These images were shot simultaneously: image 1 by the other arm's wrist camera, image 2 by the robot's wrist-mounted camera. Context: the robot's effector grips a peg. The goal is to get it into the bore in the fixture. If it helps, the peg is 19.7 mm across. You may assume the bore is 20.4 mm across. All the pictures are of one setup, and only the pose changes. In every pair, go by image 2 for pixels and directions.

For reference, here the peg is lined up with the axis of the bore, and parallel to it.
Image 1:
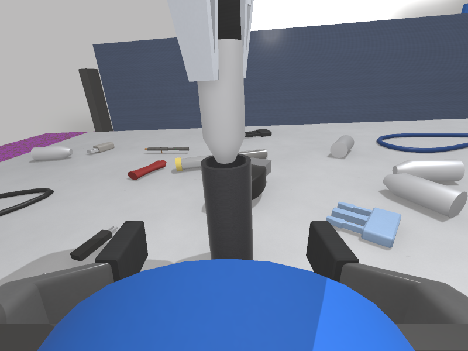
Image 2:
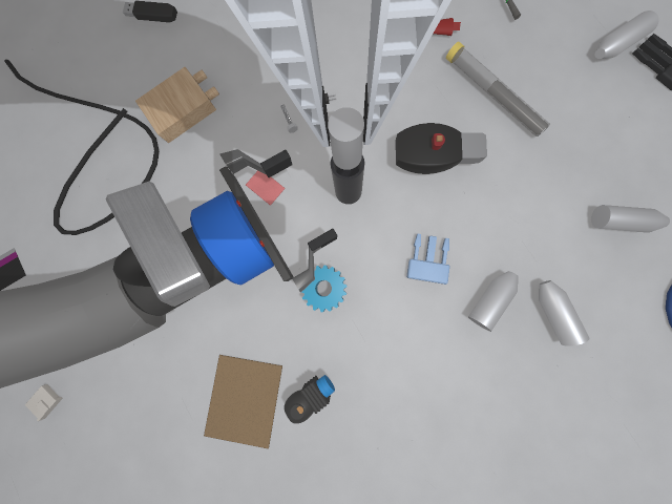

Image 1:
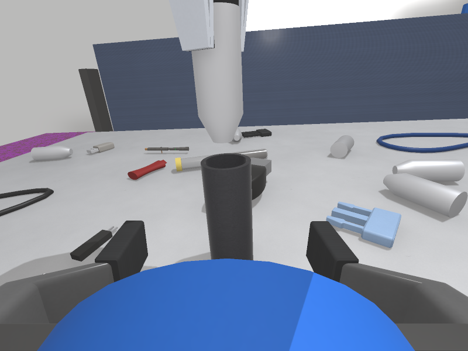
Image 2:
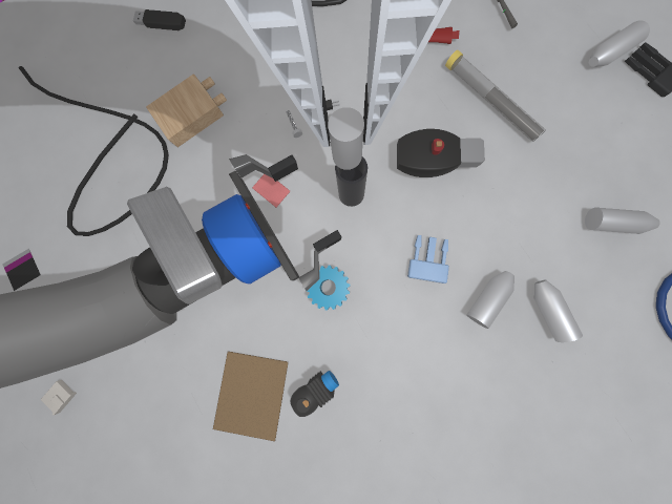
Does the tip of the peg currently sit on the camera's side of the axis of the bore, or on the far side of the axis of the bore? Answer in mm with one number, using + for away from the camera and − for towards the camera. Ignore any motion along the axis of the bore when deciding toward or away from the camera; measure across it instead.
-1
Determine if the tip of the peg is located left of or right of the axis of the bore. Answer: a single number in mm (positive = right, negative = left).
-3
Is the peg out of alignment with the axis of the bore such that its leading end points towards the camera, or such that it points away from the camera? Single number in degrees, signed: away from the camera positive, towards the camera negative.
0

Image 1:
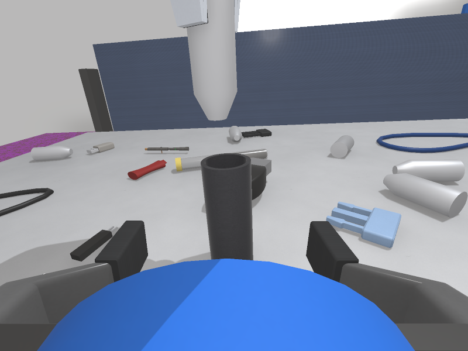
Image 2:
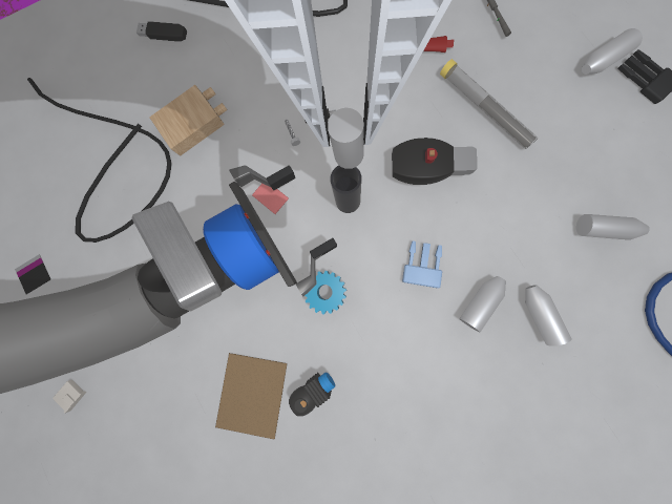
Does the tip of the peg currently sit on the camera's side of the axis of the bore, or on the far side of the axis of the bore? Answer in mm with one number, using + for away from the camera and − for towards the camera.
5
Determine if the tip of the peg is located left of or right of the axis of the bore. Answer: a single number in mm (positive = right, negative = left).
4
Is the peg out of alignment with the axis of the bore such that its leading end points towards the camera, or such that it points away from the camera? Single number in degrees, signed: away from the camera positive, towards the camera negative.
1

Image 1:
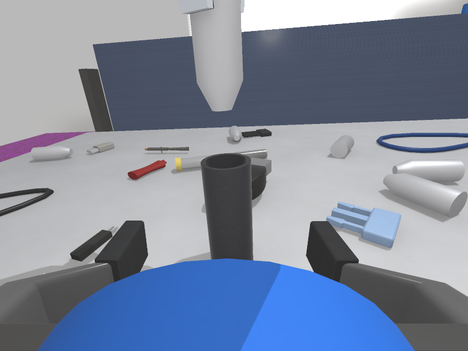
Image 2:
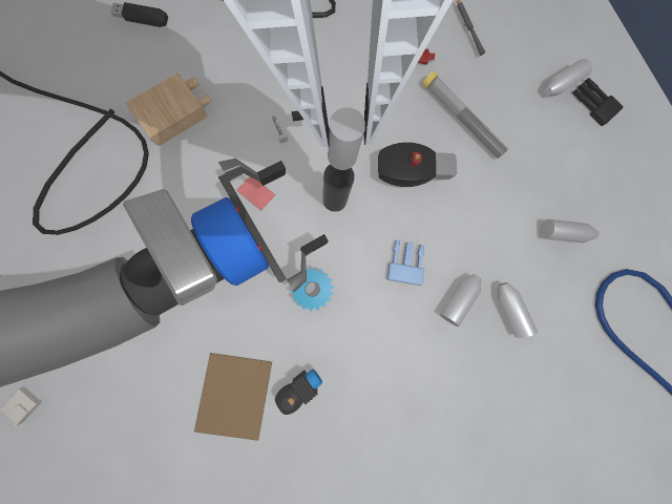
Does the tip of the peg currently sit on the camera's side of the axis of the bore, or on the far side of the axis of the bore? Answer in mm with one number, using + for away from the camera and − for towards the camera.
0
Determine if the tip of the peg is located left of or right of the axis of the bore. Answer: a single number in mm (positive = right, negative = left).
0
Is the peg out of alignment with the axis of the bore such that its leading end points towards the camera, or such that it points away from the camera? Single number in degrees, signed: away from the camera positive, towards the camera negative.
0

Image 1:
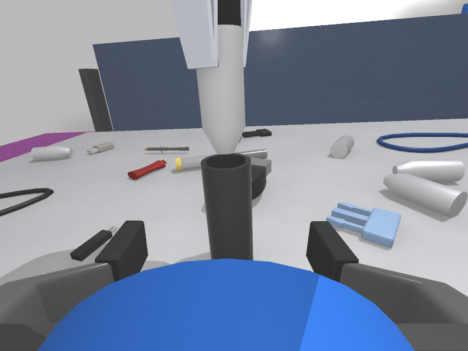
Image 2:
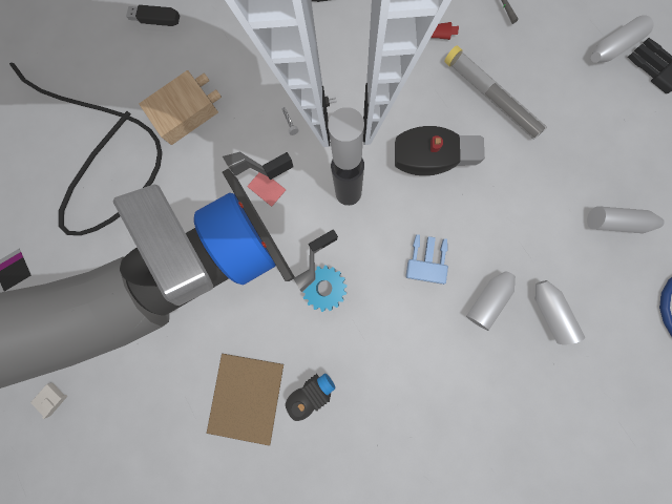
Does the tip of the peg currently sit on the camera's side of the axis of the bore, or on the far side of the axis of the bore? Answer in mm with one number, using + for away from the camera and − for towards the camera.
0
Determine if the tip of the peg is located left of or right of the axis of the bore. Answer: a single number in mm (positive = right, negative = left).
0
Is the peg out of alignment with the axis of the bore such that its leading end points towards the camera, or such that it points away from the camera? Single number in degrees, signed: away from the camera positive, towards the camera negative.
0

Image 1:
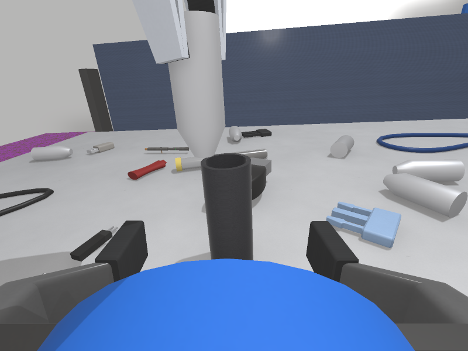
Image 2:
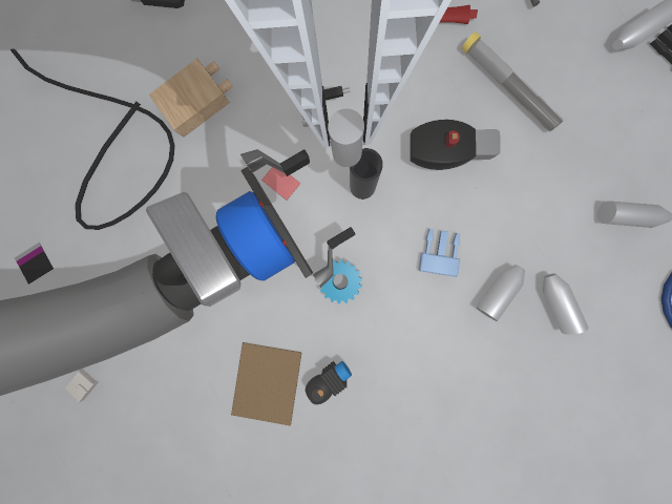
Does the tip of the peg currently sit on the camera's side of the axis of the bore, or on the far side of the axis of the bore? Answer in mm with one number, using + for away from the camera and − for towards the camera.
1
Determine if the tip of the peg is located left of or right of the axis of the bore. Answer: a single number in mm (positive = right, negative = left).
-14
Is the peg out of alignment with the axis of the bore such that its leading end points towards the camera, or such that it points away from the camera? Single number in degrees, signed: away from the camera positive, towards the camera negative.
0
